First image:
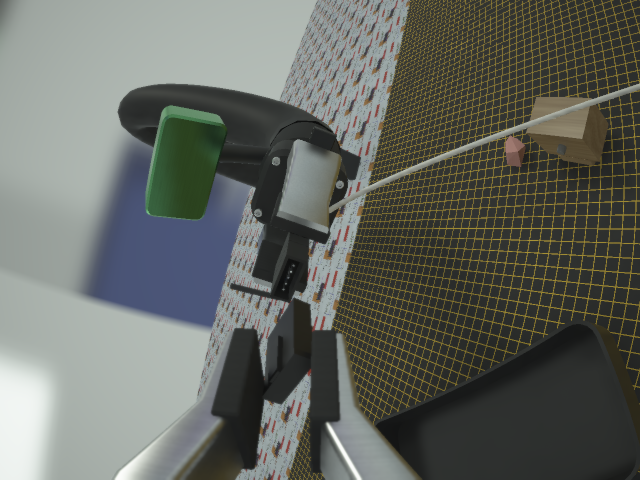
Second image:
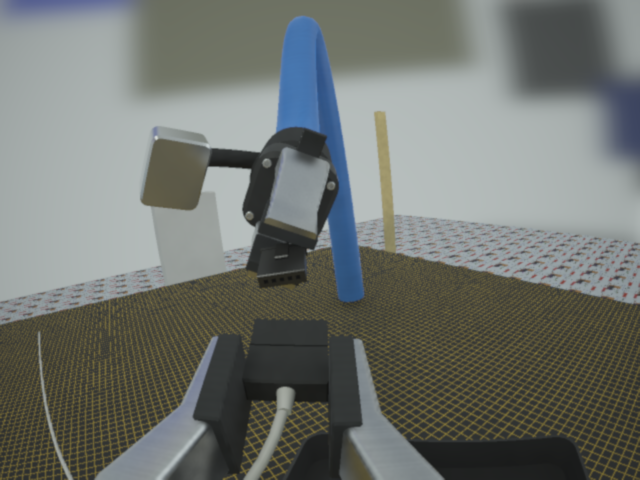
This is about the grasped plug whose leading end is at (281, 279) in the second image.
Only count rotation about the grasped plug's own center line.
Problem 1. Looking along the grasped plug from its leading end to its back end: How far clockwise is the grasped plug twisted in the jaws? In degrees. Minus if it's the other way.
-29

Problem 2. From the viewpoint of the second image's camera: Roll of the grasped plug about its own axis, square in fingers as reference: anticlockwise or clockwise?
Anticlockwise
